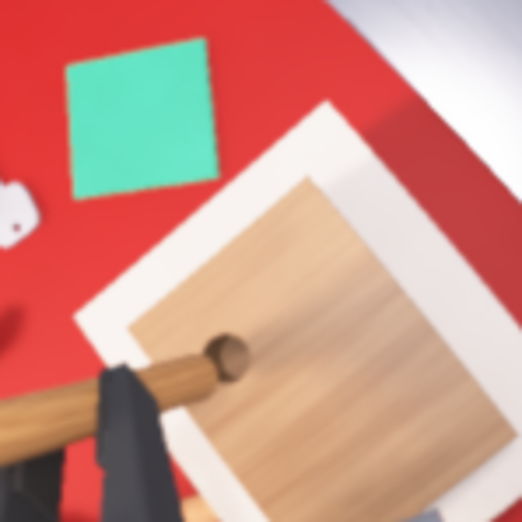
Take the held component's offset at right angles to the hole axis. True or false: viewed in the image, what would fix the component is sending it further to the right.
True
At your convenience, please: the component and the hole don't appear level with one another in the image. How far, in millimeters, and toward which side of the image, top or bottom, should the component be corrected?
Toward the top, 3.6 mm
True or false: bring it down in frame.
False
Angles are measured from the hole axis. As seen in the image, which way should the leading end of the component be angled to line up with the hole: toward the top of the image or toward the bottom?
bottom
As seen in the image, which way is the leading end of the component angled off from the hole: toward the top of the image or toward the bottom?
top
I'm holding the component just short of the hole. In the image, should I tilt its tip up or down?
Down
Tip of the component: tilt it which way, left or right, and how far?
17° to the left
